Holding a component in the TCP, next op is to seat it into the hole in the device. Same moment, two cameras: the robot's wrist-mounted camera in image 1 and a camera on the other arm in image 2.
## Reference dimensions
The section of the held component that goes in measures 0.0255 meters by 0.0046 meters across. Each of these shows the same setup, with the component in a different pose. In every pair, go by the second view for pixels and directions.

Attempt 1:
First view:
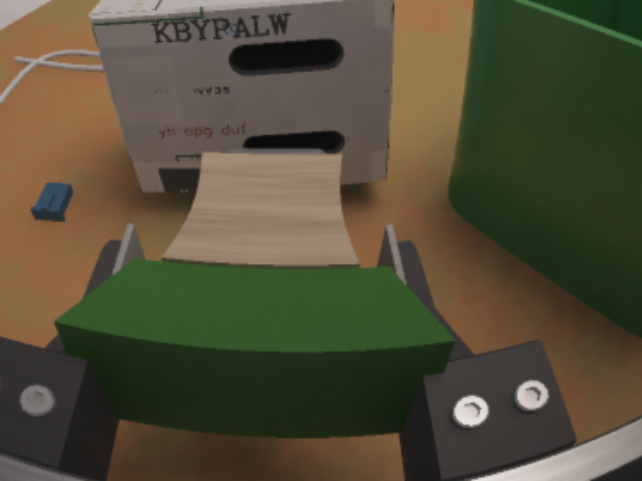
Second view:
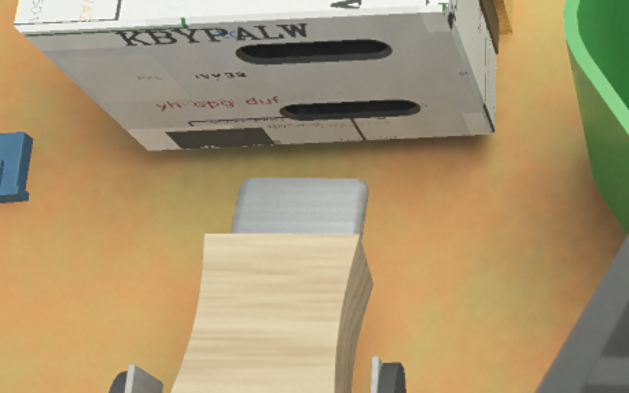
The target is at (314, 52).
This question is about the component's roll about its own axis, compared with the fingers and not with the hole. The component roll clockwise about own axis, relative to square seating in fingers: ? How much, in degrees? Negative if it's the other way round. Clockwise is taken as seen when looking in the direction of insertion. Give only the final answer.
0

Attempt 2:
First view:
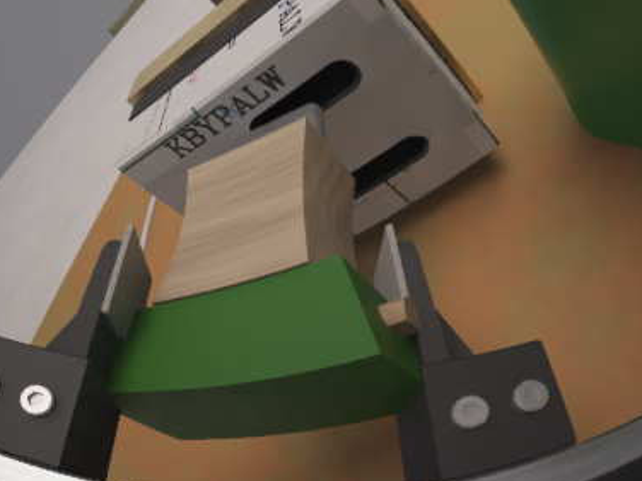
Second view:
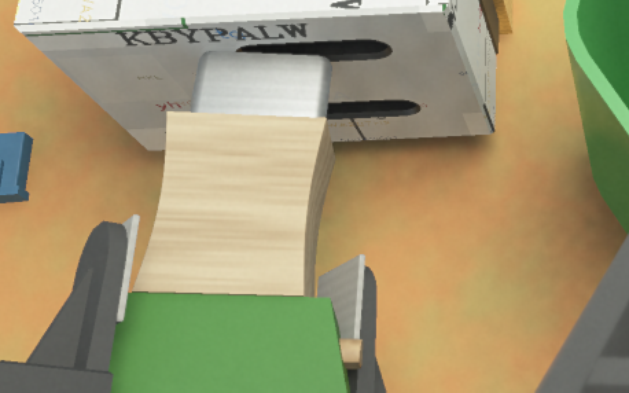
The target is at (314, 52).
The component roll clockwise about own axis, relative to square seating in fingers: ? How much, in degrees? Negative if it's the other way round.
-32
